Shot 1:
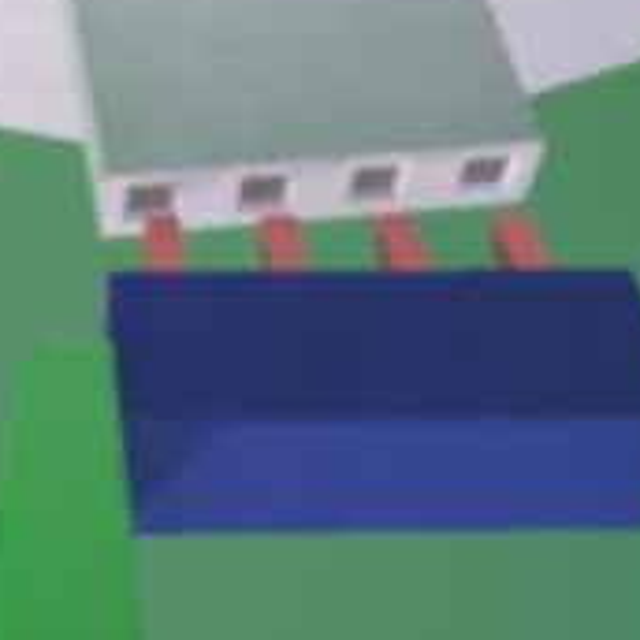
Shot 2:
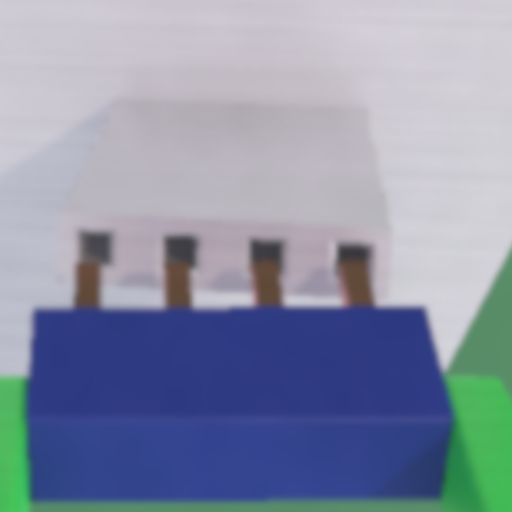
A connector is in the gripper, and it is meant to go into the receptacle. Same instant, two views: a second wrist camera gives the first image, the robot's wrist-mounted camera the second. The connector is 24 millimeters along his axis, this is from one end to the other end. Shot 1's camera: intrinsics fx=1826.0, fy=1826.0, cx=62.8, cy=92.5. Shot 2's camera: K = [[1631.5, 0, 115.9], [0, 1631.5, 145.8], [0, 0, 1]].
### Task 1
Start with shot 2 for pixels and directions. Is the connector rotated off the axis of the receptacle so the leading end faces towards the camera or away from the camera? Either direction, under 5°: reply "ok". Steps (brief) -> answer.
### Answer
Leading end at (220, 272)
20 mm back along its center line: (234, 423)
If it were straight, that would be at (209, 352)
The difference has a component of 72.6 px away from the camera
At about 11.69 px/mm, that's 72.6 / 11.69 = 6.2 mm
Its back end leans asin(6.2 / 20) = 18° that way, so its leading end points towards the camera
So: towards
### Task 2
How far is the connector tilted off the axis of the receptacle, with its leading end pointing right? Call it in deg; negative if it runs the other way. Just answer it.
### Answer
-8
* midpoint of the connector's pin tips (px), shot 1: (334, 228)
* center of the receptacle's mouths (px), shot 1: (321, 189)
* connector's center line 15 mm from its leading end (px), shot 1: (374, 371)
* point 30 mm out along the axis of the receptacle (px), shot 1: (434, 590)
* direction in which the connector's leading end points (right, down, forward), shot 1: [-0.03, -0.52, 0.85]
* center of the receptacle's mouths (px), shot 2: (222, 256)
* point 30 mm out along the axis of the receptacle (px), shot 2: (205, 378)
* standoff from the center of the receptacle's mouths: 3.7 mm
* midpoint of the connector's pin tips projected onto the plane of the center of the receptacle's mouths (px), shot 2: (222, 260)
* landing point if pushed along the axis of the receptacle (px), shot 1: (322, 186)
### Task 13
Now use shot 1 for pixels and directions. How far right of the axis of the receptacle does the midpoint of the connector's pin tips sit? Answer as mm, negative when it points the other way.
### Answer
0.1
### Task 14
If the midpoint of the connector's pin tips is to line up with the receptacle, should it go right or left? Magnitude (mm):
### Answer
0.1 mm left
